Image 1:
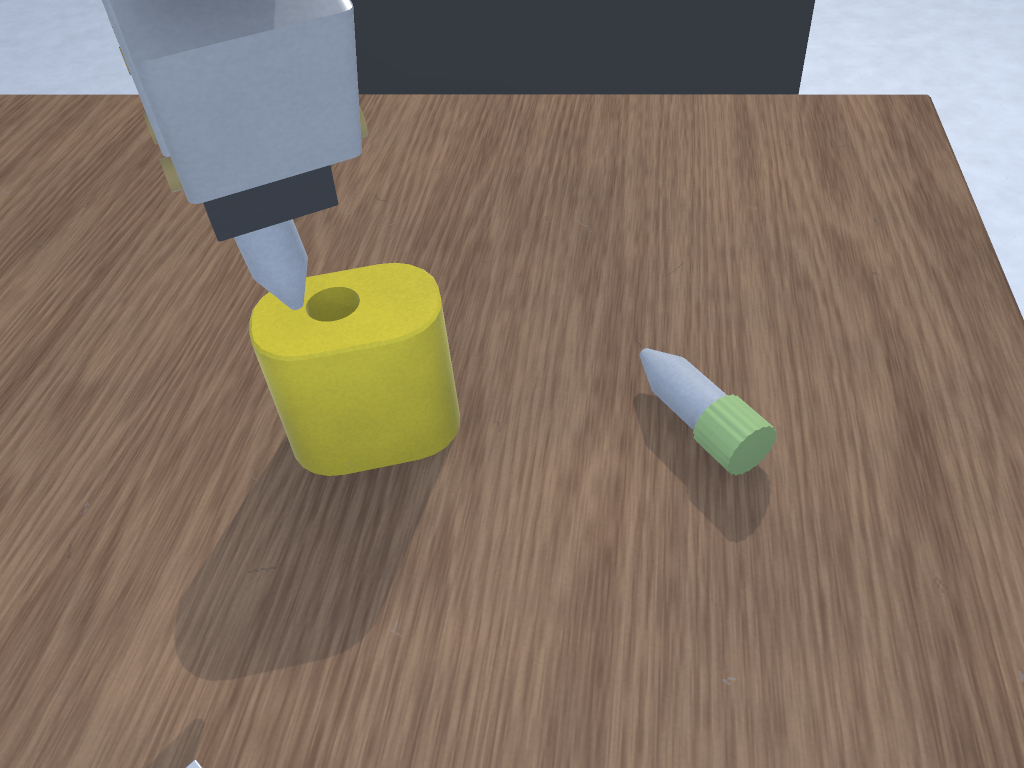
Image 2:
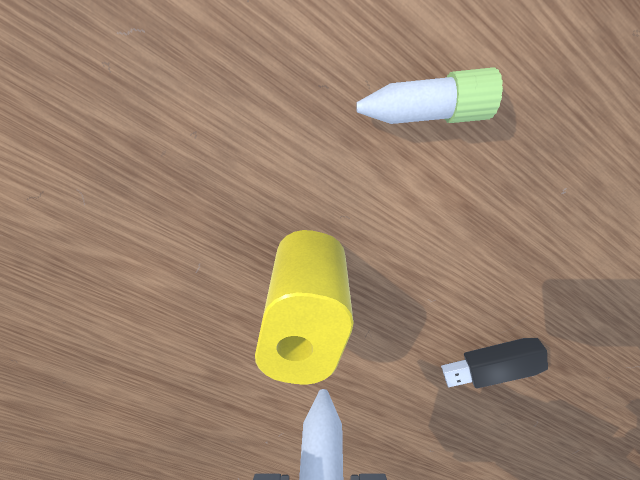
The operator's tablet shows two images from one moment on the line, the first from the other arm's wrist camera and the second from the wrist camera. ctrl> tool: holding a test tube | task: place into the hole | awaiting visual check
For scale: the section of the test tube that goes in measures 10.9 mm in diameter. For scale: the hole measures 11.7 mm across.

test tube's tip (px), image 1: (296, 305)
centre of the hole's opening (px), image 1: (332, 303)
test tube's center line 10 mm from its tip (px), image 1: (279, 265)
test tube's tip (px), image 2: (323, 391)
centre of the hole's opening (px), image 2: (294, 348)
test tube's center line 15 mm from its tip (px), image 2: (322, 445)
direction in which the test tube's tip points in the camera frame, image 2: [0.03, -0.58, 0.81]
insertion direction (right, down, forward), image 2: [0.00, -0.51, 0.86]
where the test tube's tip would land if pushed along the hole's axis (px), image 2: (323, 365)
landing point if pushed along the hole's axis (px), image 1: (308, 341)
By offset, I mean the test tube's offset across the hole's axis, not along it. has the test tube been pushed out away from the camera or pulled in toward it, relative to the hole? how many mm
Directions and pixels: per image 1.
pulled in toward the camera, 9.9 mm
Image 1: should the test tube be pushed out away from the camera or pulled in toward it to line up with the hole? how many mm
pushed out away from the camera, 9.9 mm
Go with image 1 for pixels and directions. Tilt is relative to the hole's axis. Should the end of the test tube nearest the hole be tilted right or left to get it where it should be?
left
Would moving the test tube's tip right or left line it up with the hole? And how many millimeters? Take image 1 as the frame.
7.0 mm right
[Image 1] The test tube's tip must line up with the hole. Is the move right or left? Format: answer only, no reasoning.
right
